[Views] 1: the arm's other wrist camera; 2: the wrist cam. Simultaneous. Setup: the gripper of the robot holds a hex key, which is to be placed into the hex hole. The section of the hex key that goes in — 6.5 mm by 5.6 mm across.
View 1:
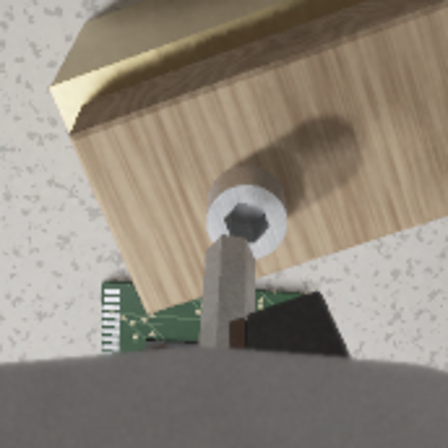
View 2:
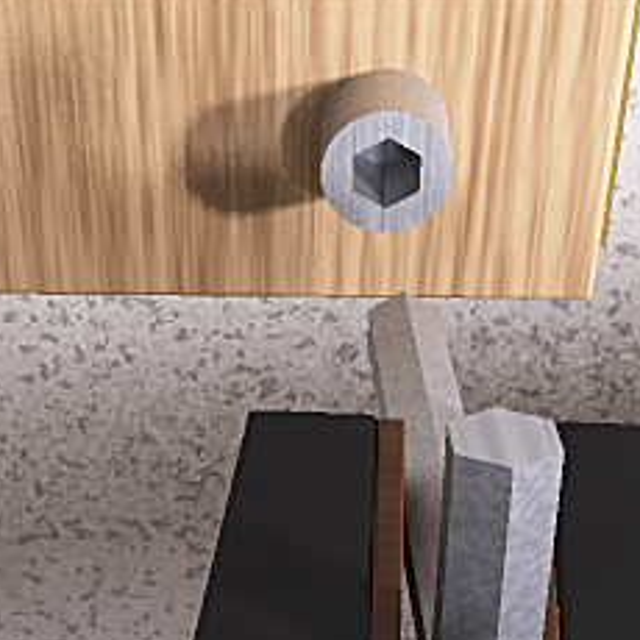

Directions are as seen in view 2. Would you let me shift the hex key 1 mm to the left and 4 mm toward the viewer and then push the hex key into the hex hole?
Not yet. Swing the hex key's tail end 4° to the left and 6° away from the viewer, pivoting on its tip. Then make that move, and push it straight in.

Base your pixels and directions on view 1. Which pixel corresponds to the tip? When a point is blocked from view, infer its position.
[230, 253]

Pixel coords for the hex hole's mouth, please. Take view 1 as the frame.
[246, 223]

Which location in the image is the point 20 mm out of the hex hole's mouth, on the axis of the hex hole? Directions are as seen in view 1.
[247, 280]

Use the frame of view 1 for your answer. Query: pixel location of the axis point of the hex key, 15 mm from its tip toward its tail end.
[227, 317]

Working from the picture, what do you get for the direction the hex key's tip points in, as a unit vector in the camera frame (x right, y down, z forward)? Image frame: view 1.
[0.01, -0.57, 0.82]

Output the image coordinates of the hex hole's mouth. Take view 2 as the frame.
[386, 173]

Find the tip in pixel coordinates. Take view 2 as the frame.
[402, 324]

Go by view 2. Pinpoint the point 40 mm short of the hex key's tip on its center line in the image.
[459, 602]

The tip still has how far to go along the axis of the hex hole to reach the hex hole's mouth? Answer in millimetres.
19 mm

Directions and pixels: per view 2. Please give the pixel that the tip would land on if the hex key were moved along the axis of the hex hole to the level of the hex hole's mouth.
[395, 213]

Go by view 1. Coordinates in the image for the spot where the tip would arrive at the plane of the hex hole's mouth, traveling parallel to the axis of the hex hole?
[231, 201]

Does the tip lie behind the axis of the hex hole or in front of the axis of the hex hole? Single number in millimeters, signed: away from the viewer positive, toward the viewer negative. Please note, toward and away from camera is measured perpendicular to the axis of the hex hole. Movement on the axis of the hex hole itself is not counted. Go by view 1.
-3

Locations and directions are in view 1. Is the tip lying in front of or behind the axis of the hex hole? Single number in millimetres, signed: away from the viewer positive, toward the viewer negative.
-3
